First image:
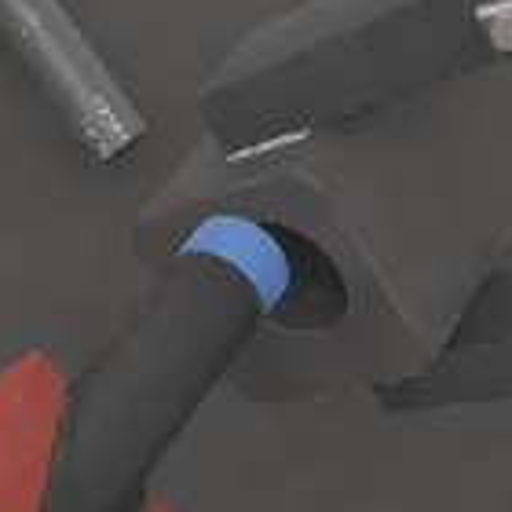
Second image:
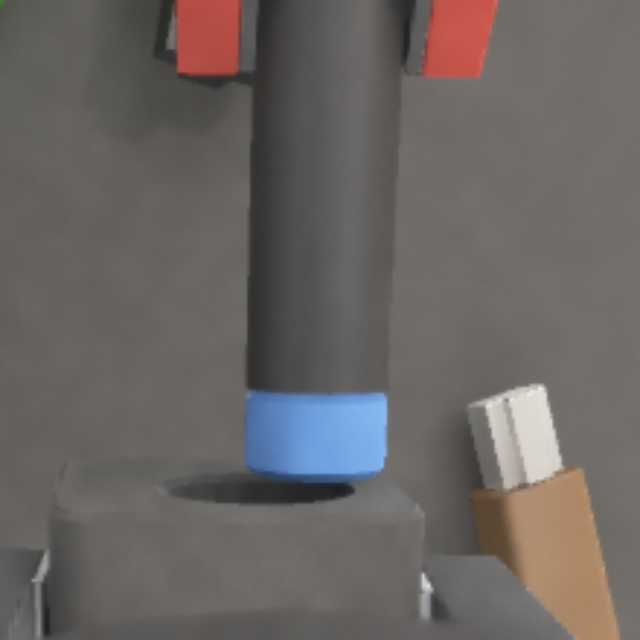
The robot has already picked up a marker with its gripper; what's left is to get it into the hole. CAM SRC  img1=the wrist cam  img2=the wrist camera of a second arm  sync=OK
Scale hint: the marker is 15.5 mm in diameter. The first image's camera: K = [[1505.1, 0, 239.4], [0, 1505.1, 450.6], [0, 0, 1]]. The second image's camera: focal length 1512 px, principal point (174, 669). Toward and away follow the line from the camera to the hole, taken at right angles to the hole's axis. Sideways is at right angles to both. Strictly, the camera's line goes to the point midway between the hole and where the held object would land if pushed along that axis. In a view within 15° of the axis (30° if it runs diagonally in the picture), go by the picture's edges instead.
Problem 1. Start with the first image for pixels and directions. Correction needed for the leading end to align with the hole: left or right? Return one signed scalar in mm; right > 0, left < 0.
6.7
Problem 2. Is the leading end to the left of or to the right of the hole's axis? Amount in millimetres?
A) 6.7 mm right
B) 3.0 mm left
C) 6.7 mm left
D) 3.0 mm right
C
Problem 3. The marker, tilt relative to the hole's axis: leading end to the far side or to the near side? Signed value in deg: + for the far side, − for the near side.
0
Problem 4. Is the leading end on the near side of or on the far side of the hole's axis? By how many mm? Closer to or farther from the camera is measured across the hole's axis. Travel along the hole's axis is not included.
1.2 mm to the near side
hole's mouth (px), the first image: (281, 281)
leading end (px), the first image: (244, 254)
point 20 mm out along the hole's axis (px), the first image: (218, 366)
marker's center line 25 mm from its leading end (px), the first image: (161, 362)
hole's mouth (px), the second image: (255, 487)
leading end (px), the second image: (313, 473)
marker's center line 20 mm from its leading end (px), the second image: (319, 287)
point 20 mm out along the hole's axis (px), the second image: (259, 300)
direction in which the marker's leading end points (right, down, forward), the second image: [-0.01, 0.96, 0.27]
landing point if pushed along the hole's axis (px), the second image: (313, 485)
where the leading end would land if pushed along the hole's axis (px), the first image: (249, 249)
